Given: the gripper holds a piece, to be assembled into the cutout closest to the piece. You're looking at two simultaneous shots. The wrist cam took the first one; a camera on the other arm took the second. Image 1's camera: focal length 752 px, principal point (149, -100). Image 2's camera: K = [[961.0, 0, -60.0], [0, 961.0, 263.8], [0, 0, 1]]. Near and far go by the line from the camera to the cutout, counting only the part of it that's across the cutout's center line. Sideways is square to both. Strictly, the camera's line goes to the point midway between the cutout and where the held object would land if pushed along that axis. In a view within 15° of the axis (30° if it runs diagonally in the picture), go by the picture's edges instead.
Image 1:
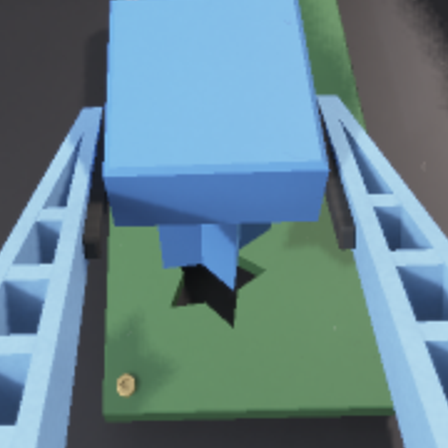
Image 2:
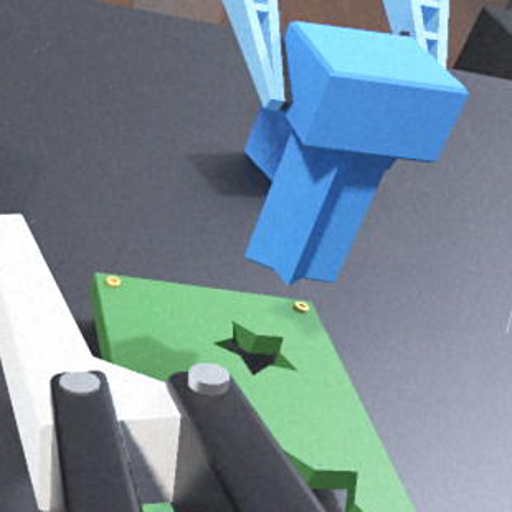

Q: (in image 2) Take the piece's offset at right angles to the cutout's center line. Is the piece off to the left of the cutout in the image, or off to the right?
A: It's off to the left.
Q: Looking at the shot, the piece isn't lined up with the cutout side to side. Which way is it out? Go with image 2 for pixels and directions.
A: Left
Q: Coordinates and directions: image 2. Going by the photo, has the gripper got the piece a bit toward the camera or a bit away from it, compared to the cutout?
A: A bit away from the camera, 2 mm.
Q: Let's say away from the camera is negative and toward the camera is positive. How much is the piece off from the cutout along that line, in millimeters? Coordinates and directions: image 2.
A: -2 mm
